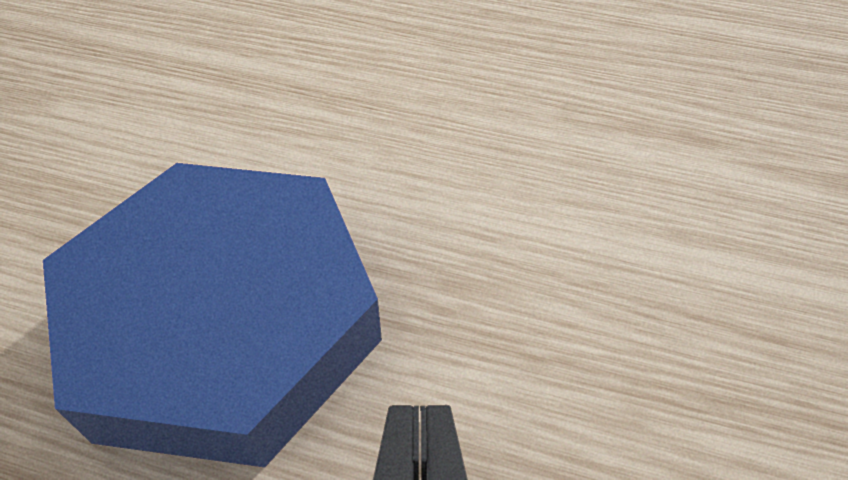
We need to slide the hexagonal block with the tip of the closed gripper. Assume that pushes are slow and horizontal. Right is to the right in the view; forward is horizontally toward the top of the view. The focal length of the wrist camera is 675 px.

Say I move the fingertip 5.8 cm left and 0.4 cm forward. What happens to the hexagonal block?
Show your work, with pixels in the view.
The push goes from (419, 427) to (113, 406).
In the view, it goes mostly left.
The center of mass is at (216, 301). Projected to the push's height, it's at (214, 296).
The push's line passes below the center of mass.
Pushing left, below the center of mass, turns it clockwise.
Answer: It slides, and turns clockwise by about 40° (seen from above).

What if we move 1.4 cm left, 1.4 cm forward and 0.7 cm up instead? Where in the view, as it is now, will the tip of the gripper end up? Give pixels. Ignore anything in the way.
(347, 340)

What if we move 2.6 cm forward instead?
(418, 310)
